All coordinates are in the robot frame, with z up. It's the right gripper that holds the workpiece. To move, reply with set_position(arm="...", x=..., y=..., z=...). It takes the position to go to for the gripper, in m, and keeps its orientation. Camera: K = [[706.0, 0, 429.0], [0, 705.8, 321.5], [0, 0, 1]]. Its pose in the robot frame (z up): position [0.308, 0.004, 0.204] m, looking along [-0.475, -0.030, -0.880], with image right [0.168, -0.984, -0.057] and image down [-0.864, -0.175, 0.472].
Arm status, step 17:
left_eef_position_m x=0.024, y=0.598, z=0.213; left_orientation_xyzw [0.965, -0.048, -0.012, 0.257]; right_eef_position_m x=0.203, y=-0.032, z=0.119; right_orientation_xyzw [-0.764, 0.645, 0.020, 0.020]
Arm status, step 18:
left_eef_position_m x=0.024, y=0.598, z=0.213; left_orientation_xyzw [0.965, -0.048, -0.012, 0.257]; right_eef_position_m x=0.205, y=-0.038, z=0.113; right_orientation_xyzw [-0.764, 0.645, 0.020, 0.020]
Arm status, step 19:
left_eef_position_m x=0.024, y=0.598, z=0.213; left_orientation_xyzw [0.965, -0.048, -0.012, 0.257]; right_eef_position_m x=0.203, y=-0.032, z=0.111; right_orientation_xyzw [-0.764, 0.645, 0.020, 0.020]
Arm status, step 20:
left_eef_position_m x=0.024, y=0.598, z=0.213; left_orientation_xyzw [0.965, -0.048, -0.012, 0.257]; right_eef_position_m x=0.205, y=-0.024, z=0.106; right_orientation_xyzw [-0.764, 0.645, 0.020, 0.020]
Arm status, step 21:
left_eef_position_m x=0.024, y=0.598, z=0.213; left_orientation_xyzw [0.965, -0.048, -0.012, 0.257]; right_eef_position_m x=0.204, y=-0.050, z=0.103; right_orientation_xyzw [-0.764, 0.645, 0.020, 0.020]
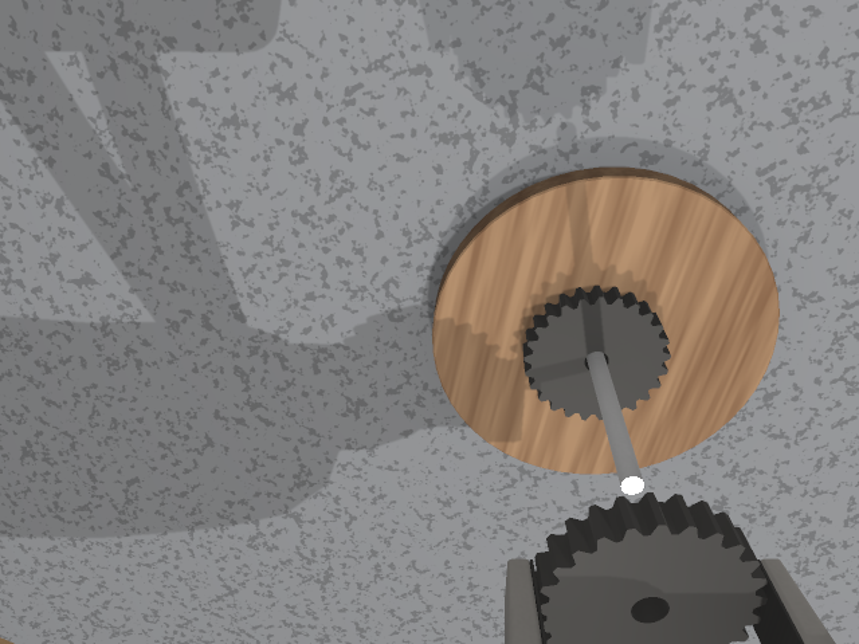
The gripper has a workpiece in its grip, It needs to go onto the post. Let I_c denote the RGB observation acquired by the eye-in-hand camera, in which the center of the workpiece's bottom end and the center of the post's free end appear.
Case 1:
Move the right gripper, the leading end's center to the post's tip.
set_position(arm="right", x=0.205, y=-0.054, z=0.076)
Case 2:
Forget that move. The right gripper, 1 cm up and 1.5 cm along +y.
set_position(arm="right", x=0.204, y=-0.035, z=0.113)
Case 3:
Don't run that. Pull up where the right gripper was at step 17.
x=0.203, y=-0.032, z=0.119
